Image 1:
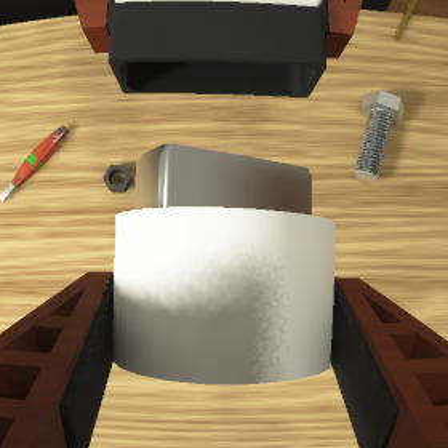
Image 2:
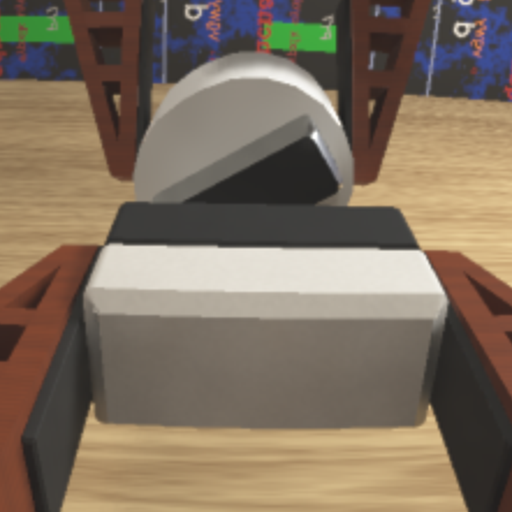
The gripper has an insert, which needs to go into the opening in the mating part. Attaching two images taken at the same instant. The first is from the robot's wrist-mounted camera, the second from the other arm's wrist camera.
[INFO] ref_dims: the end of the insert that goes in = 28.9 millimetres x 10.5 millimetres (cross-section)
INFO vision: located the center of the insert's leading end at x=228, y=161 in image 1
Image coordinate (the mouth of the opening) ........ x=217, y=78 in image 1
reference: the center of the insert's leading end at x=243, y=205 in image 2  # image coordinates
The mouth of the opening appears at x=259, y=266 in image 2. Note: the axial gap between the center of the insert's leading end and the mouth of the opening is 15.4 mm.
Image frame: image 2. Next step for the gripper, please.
Twist the insert 31 degrees counterclockwise, as seen from its tail end. Move the insert 2 mm right and 2 mm to the far side. Then guide it straight in.
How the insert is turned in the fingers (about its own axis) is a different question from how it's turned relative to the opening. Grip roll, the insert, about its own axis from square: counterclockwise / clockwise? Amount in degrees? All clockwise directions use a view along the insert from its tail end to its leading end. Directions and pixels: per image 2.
Clockwise, 31 degrees
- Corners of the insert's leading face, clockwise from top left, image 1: x=138, y=155, x=166, y=142, x=311, y=168, x=275, y=175
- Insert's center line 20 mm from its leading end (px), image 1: x=225, y=284
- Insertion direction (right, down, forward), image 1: [0.02, -1.00, 0.02]
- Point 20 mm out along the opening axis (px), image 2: x=256, y=207
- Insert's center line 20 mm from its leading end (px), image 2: x=243, y=162
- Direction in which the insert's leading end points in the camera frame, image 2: [-0.02, 0.35, -0.94]
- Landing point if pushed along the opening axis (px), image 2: x=243, y=251
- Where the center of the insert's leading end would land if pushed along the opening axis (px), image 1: x=229, y=74
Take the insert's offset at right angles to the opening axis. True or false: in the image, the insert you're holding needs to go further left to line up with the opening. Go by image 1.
True
